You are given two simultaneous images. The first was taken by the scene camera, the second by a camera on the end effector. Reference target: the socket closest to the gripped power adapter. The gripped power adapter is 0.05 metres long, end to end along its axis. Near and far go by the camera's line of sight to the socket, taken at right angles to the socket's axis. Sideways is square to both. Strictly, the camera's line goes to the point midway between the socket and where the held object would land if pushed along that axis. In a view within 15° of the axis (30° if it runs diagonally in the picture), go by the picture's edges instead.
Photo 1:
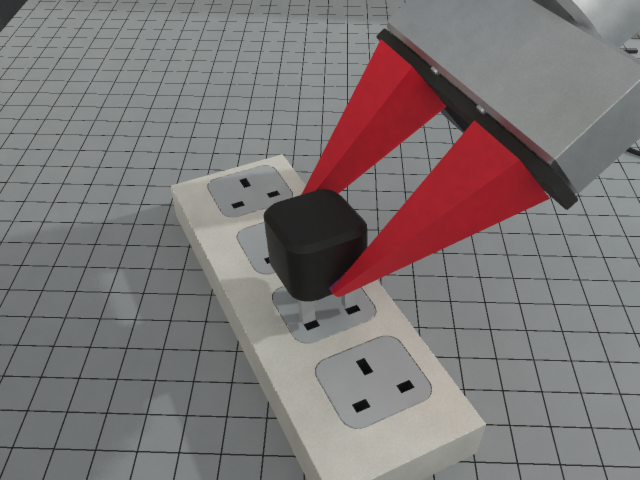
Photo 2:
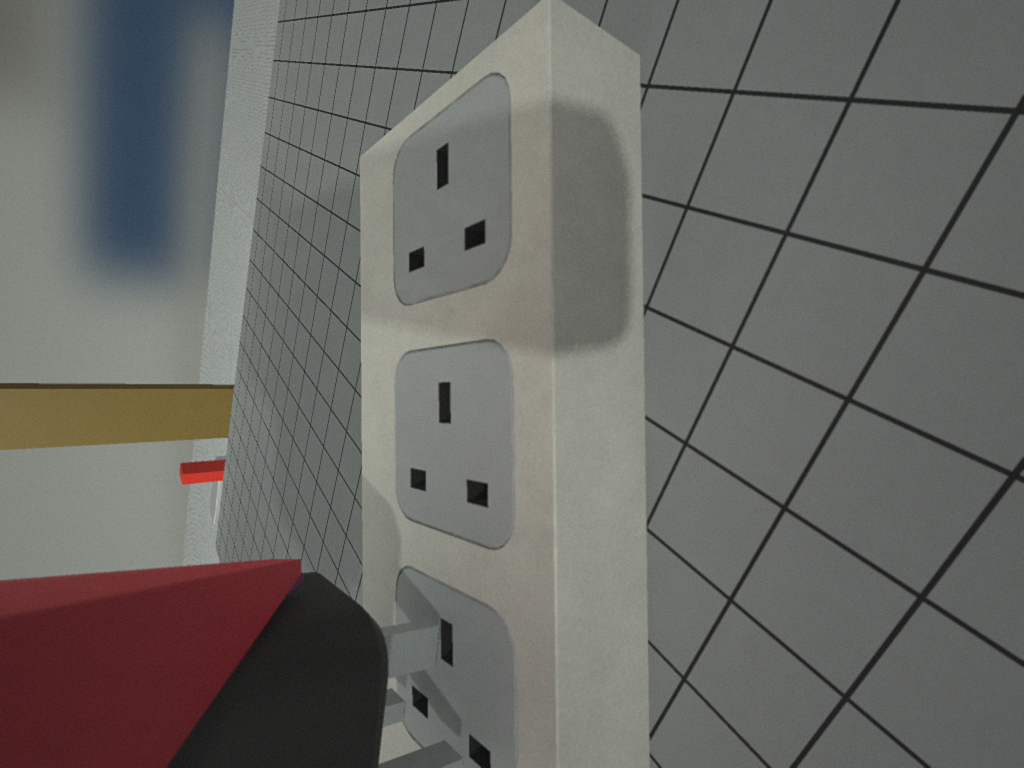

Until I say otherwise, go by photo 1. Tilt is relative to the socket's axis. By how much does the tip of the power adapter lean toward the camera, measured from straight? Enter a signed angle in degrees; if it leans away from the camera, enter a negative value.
6°
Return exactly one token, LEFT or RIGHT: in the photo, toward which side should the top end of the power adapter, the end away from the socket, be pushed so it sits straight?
RIGHT
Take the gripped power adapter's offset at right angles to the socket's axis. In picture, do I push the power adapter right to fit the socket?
Yes
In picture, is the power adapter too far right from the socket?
No
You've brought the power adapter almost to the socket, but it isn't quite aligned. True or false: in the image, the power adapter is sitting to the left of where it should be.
True
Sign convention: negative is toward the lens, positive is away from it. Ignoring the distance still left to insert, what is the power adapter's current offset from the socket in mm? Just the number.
-0.6
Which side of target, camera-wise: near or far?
Near.
